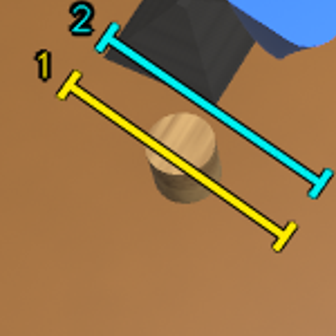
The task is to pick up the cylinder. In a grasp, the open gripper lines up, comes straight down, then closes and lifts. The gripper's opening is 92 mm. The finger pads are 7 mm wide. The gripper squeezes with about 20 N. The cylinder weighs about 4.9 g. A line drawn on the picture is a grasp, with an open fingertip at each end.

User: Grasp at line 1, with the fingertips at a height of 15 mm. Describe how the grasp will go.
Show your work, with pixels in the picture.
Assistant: Open fingertips: [69, 85] and [284, 236]
Way in: clear.
The fingers overlap it by 5 mm from their tips.
Width at the pads: 22 mm
Once gripped, the pads press on it head-on.
Weight: about 4.9 g
Center of mass: [184, 158], 4 mm horizontally from the middle of where it's gripped
The pads can hold that.
Answer: It's held firmly, and lifts cleanly.
